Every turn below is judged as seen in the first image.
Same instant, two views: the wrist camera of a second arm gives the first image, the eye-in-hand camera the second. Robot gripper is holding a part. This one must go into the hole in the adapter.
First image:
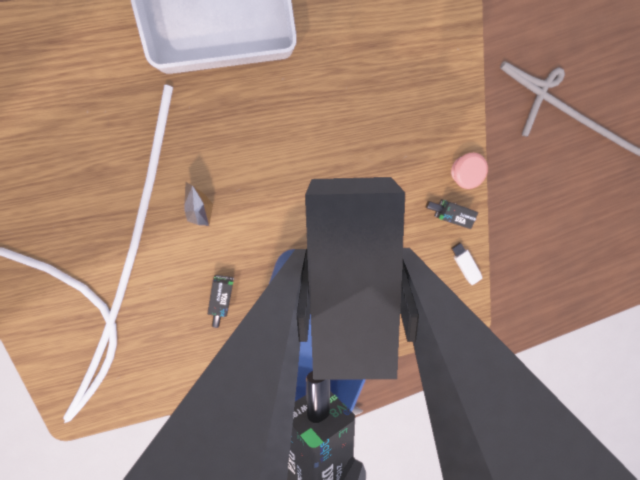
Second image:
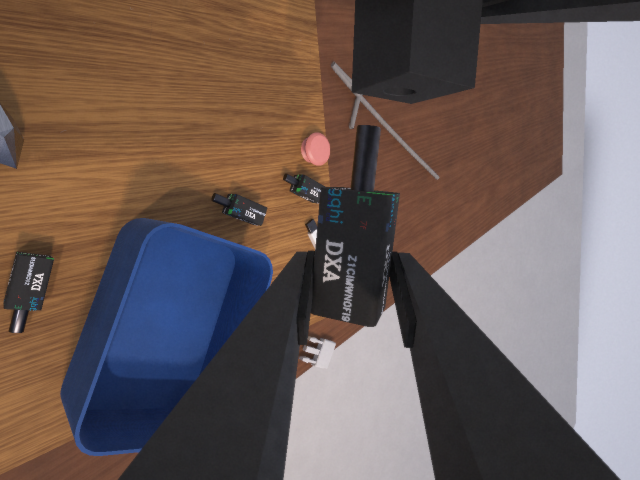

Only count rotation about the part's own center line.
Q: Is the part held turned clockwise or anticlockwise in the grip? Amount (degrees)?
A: Clockwise, 16°
